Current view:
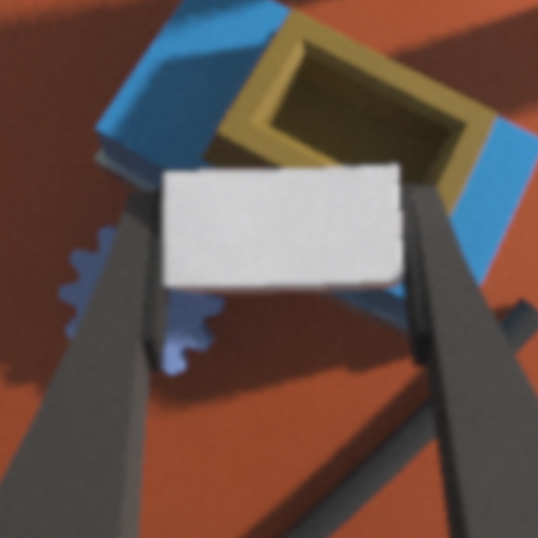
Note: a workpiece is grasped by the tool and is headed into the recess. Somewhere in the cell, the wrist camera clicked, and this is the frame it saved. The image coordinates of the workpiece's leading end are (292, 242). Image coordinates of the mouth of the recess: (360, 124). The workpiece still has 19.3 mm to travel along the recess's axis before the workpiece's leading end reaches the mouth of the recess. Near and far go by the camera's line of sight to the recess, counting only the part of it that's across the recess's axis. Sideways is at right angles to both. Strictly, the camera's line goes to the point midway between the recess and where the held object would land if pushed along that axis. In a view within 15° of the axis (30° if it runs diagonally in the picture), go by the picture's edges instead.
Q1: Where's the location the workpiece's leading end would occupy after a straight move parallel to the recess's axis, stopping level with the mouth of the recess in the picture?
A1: (283, 261)
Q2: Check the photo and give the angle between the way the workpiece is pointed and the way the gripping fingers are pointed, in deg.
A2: 57°
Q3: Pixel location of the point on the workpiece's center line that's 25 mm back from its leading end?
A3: (281, 228)
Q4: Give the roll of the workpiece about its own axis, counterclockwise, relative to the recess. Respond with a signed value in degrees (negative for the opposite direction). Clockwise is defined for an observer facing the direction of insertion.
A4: +30
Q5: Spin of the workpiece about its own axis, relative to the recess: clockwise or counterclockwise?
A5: counterclockwise
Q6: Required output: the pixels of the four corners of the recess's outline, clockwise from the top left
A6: (305, 49), (455, 127), (418, 201), (263, 120)
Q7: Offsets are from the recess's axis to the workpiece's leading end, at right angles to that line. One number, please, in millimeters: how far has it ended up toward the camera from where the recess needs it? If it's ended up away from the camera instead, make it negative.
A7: +32 mm
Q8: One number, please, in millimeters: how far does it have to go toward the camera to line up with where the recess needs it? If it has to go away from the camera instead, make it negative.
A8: -32 mm
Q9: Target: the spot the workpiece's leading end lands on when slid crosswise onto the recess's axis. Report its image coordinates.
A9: (376, 92)
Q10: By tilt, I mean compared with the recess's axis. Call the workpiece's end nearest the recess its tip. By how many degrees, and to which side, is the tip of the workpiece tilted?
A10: 5° to the right
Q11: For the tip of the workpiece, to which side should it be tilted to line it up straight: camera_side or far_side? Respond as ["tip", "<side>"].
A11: ["tip", "camera_side"]
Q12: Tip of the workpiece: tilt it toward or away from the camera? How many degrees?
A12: Toward, 9°
